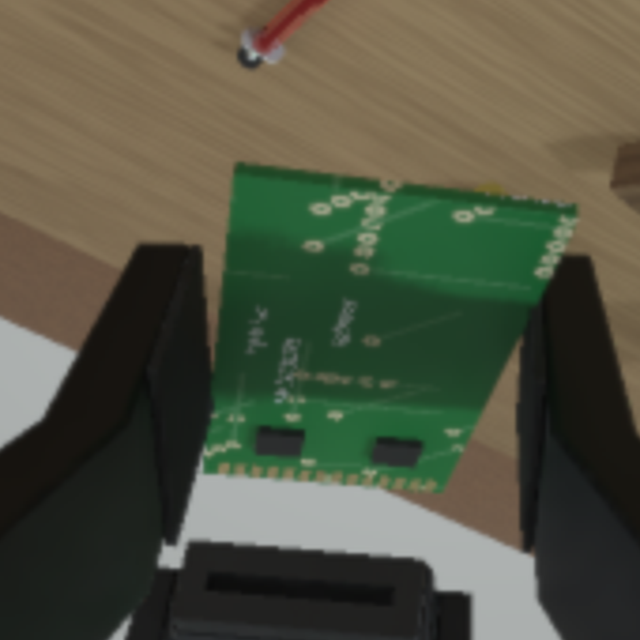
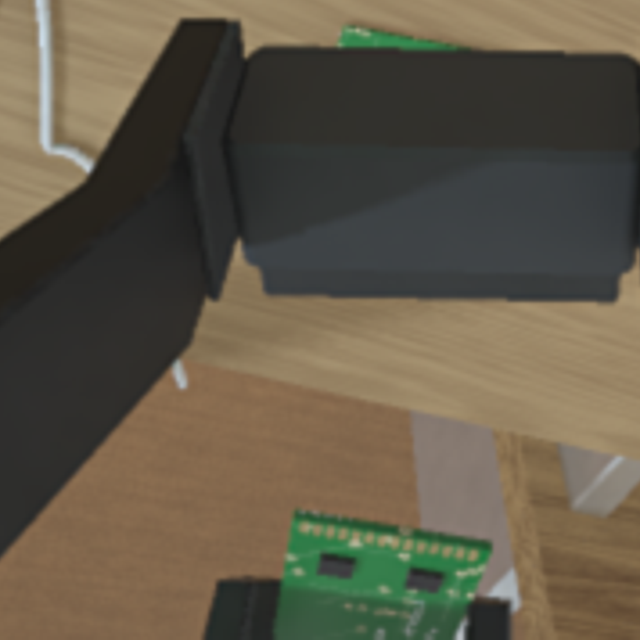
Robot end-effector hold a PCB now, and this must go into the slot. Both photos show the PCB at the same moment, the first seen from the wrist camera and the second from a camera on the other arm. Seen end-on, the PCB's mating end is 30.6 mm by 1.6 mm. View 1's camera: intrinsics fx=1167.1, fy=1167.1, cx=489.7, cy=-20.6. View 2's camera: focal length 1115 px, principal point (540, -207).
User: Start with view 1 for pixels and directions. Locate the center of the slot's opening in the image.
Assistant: (300, 588)
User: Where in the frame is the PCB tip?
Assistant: (324, 477)
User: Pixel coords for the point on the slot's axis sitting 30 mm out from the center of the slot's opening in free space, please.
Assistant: (283, 536)
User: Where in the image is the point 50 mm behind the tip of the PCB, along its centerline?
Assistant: (382, 282)
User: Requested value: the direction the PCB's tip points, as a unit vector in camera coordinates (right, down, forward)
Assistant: [-0.21, 0.68, 0.70]
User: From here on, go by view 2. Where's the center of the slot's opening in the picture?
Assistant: (445, 253)
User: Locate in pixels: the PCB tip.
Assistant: (393, 530)
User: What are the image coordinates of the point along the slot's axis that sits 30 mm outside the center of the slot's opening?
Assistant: (449, 390)
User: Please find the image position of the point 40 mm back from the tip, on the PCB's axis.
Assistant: (365, 625)
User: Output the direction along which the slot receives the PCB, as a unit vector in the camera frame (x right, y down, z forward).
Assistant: [0.02, -0.84, -0.53]
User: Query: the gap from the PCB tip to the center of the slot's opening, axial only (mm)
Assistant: 64.6 mm
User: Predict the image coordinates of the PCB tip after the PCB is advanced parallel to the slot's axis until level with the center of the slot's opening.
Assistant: (368, 266)
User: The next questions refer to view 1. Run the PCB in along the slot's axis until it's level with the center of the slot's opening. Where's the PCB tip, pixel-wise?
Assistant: (351, 605)
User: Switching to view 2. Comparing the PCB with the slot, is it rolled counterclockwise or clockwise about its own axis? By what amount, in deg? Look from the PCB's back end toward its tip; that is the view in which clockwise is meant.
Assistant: Counterclockwise, 3.4°
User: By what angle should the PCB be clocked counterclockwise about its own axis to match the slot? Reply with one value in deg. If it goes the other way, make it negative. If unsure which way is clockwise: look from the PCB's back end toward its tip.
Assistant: -3.4
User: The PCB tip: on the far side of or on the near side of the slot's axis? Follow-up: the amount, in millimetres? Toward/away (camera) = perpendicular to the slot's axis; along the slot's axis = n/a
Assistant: Near side, 0.5 mm
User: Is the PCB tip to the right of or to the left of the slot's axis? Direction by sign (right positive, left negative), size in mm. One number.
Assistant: -9.2
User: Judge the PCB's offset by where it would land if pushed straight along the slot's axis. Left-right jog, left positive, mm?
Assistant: -9.2 mm
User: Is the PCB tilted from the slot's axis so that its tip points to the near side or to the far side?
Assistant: Near side
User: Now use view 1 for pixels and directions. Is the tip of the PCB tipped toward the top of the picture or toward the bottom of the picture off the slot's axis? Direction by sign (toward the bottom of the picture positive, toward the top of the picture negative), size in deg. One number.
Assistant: 2.9
